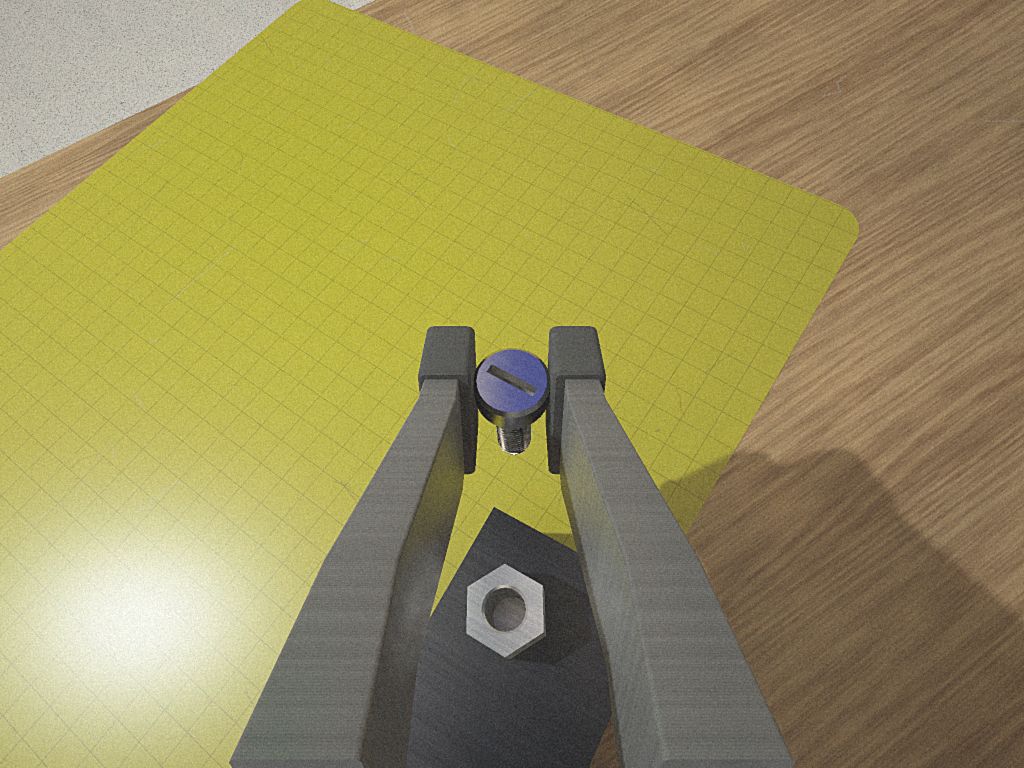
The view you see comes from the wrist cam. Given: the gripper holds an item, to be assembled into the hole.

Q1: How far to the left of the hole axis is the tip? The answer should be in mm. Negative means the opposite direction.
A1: -2.7

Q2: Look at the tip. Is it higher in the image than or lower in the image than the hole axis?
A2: Higher

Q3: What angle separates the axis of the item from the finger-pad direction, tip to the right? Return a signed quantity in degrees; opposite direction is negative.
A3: +1

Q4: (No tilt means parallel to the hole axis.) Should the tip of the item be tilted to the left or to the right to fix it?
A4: The tip should be tilted to the right.

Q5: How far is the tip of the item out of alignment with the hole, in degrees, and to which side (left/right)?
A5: 4 degrees, left

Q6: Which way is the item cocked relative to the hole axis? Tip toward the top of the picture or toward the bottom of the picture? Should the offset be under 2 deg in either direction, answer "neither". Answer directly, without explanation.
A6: neither
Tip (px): x=514, y=439
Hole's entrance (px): x=504, y=609

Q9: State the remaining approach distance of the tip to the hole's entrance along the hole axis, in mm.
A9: Can't tell exactly when looking along the axis: roughly 3 to 19 mm. A look from the side would help.
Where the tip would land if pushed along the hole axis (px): x=516, y=448
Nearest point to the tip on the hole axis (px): x=502, y=606
